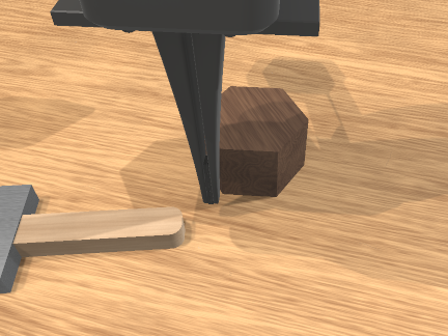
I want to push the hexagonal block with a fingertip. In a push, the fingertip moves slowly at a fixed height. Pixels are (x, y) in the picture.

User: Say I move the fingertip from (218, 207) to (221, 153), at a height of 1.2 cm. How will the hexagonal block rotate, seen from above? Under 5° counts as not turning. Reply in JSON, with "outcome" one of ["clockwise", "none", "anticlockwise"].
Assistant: {"outcome": "clockwise"}
